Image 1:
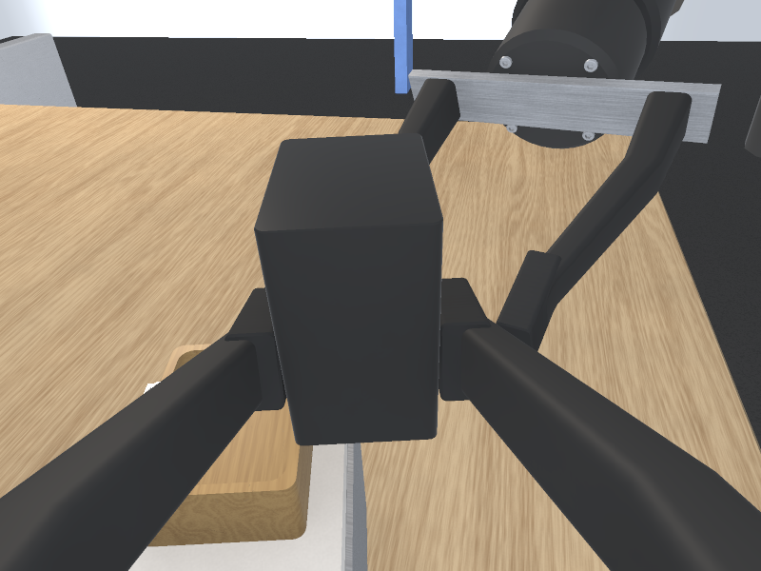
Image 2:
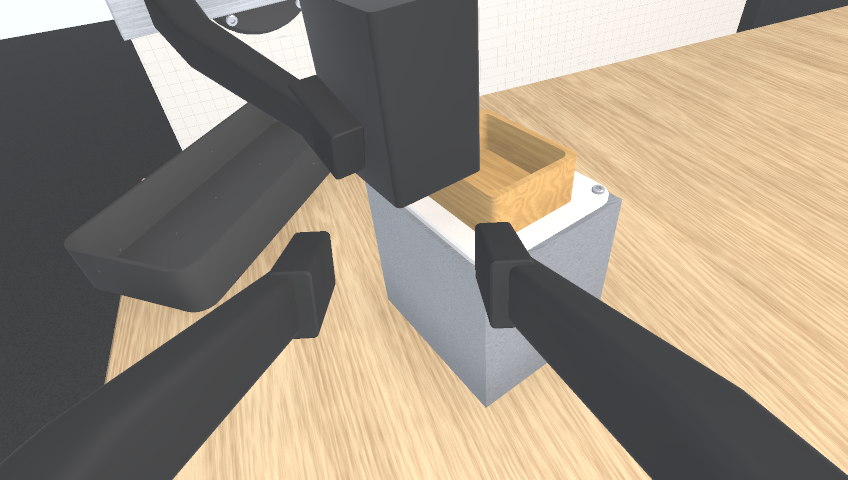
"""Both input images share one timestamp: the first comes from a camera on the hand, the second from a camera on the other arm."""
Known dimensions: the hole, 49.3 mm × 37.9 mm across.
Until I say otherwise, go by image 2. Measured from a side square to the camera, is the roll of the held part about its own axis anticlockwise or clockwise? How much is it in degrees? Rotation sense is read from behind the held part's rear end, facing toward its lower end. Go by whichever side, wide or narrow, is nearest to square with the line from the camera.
Anticlockwise, 29 deg
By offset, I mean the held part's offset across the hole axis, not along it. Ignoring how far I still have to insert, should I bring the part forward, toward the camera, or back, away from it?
I should bring it back.
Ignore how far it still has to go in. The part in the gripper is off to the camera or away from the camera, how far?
To the camera, 22.7 mm.
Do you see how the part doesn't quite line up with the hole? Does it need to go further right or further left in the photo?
It needs to go further right.
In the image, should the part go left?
No
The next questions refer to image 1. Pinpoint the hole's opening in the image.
(226, 407)
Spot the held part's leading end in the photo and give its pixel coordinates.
(365, 375)
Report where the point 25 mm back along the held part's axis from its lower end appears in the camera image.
(359, 300)
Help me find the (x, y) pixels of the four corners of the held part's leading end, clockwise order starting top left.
(308, 324), (420, 319), (438, 439), (294, 447)
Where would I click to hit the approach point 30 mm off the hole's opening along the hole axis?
(202, 323)
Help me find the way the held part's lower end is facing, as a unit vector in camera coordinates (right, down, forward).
[0.04, 0.82, 0.58]
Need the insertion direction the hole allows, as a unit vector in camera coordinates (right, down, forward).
[0.04, 0.82, 0.58]
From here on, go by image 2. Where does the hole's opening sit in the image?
(489, 147)
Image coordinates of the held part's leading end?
(404, 162)
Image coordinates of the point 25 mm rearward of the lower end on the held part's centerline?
(395, 95)
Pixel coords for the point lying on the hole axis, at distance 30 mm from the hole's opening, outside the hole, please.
(489, 74)
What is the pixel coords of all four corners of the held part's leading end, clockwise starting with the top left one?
(333, 154), (408, 124), (482, 170), (398, 210)
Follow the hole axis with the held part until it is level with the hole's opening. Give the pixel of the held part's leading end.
(407, 184)
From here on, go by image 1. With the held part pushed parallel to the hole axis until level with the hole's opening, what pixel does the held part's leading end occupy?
(367, 400)
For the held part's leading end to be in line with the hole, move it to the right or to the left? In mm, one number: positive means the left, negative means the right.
38.2
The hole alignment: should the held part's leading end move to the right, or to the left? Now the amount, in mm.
Left, 38.2 mm
